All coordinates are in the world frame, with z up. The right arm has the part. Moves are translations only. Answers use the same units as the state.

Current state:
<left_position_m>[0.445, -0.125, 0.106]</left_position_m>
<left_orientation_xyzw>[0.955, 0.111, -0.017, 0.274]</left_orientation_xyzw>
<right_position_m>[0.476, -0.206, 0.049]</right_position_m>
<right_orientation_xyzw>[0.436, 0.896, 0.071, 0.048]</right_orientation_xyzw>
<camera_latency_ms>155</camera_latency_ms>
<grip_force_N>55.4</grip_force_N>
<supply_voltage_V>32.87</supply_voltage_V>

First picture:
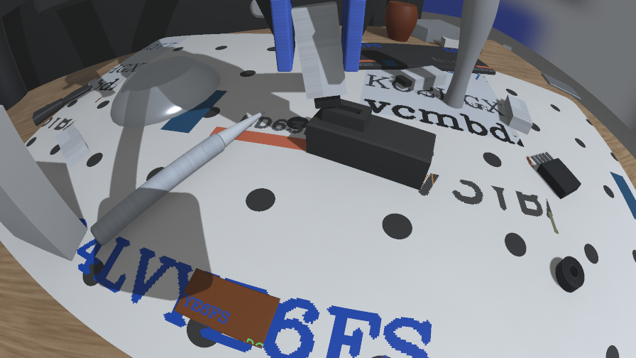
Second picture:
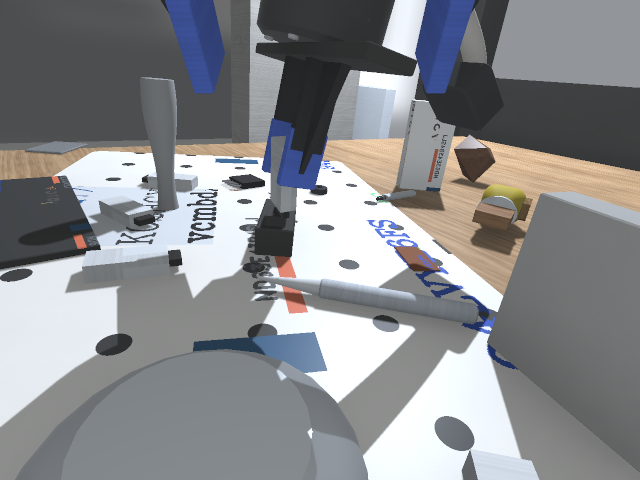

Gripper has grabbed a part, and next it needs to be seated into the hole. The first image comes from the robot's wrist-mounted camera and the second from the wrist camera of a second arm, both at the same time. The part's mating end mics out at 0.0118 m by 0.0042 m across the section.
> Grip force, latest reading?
55.4 N

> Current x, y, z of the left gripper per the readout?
[0.445, -0.125, 0.106]

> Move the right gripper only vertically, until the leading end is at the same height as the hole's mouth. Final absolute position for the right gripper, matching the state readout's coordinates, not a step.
[0.476, -0.206, 0.048]

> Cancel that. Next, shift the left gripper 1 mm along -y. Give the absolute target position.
[0.445, -0.126, 0.106]
